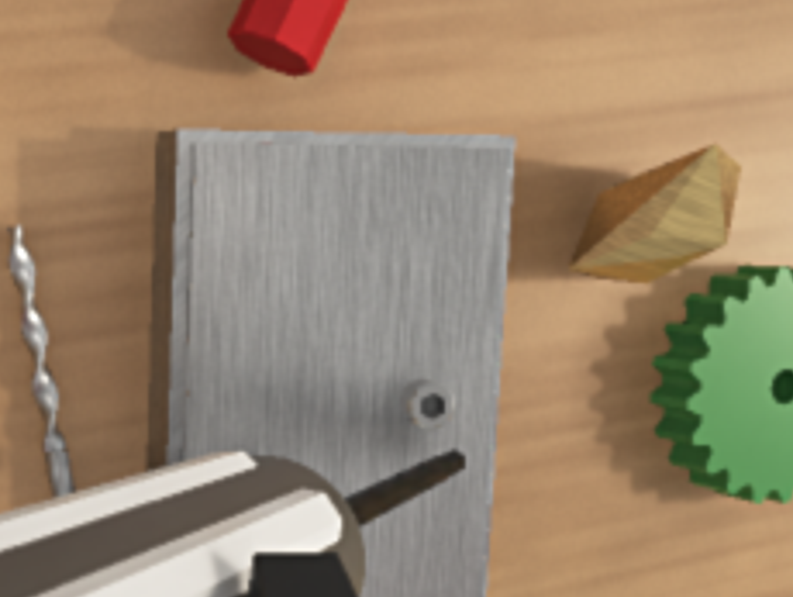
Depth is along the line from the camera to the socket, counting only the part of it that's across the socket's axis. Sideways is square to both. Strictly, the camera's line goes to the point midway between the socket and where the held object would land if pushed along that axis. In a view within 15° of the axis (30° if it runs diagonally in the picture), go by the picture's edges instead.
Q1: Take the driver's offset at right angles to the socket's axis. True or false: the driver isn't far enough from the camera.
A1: False

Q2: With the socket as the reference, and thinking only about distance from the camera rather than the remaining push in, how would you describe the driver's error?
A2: Further from the camera than the target

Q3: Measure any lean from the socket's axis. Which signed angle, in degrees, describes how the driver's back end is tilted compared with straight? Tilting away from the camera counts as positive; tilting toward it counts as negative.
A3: -27°

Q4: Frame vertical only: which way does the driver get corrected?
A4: Toward the top
